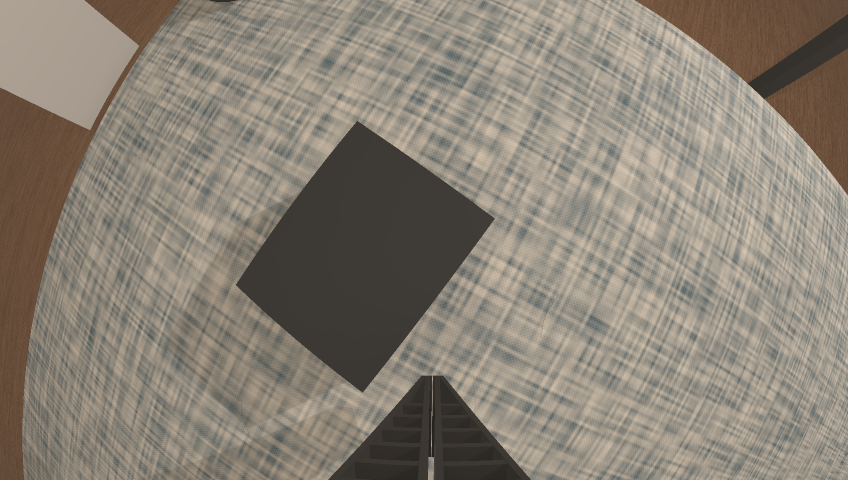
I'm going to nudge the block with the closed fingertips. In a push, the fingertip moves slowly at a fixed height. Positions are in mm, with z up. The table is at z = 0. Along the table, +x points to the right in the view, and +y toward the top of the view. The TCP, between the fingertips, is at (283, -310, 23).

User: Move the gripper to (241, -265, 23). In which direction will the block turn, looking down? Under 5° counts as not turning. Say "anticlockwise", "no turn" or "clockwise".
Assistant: clockwise
